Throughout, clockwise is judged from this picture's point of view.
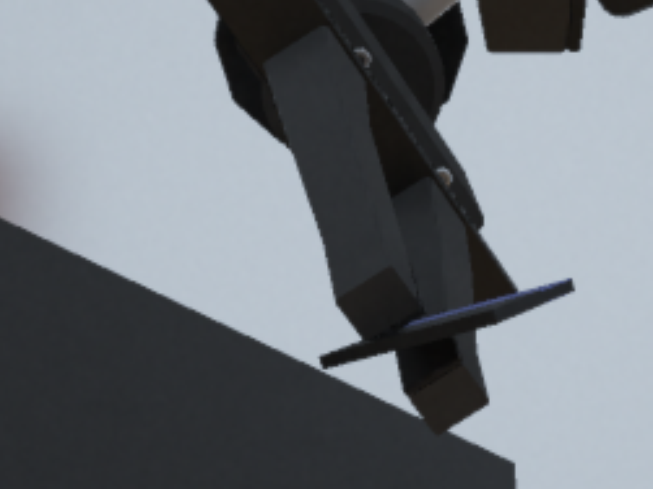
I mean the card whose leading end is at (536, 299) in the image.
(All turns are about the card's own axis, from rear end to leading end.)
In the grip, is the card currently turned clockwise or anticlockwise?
Clockwise

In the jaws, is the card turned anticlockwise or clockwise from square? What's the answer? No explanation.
Clockwise
